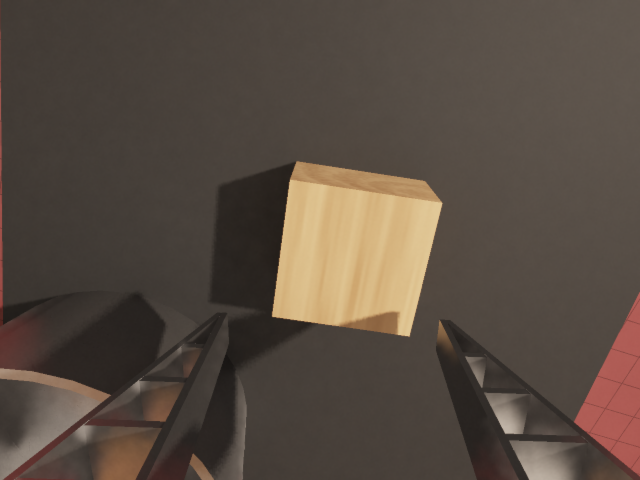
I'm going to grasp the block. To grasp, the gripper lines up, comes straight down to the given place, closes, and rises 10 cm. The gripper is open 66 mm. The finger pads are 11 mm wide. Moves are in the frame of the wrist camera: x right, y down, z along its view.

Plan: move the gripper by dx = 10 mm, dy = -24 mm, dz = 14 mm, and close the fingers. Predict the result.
It's held firmly, and lifts cleanly.

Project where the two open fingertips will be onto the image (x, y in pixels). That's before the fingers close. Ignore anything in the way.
(265, 250) and (457, 256)

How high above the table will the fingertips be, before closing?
23 mm
